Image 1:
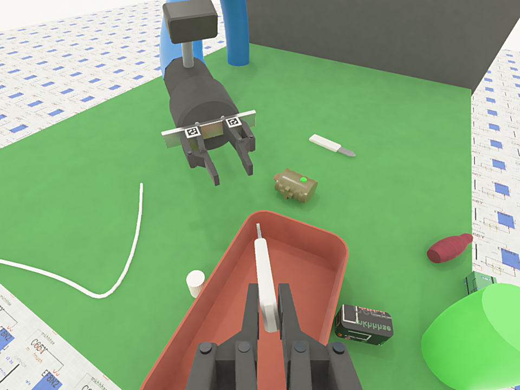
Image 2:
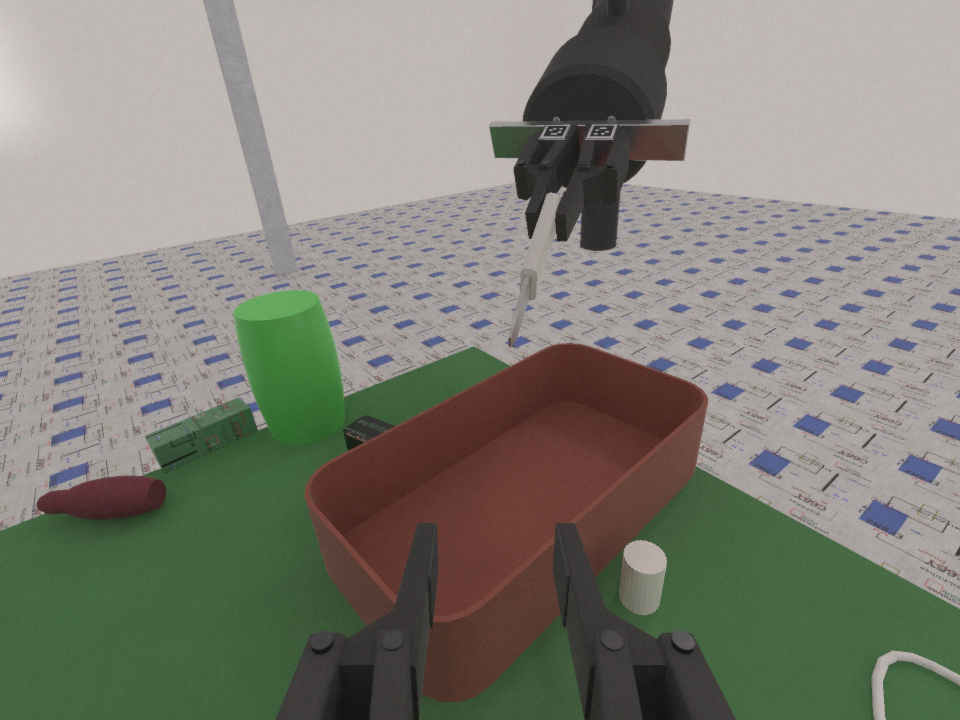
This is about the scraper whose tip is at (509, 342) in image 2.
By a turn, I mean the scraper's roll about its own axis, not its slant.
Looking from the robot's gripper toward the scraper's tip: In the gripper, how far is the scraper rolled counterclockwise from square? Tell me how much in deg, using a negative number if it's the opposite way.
9
